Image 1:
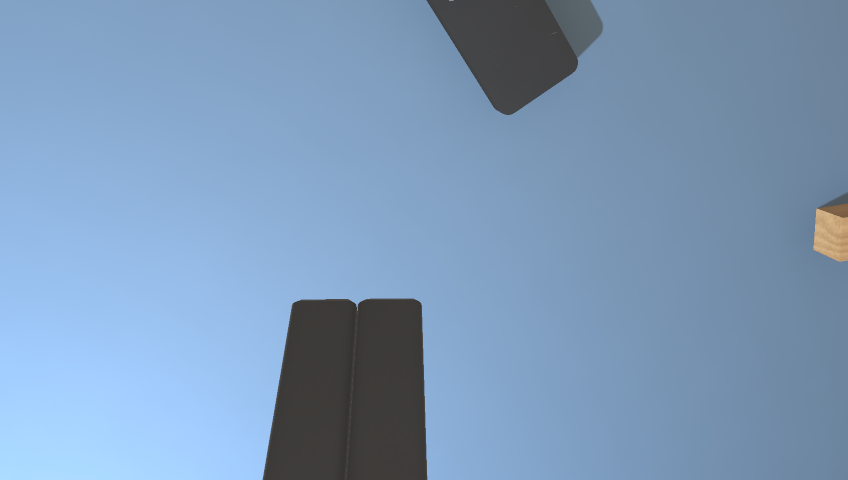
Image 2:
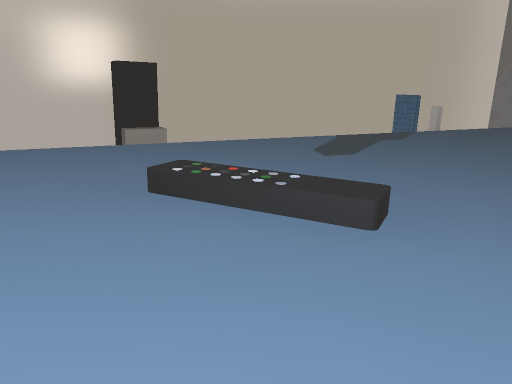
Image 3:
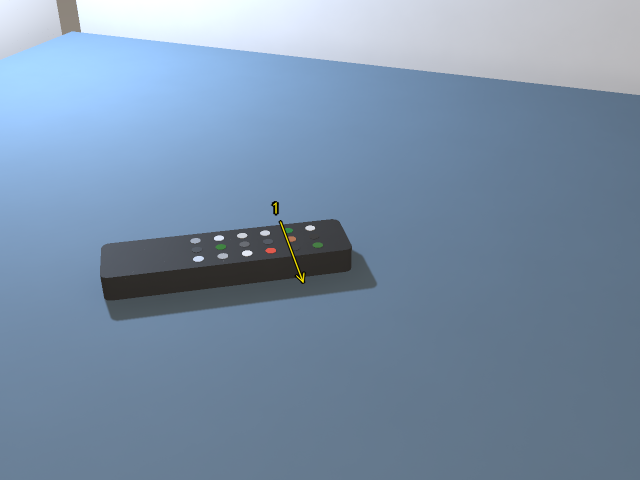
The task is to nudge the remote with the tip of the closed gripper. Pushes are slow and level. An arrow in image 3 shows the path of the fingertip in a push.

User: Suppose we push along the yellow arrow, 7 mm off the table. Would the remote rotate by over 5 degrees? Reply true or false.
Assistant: true

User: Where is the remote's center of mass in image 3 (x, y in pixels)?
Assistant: [227, 257]
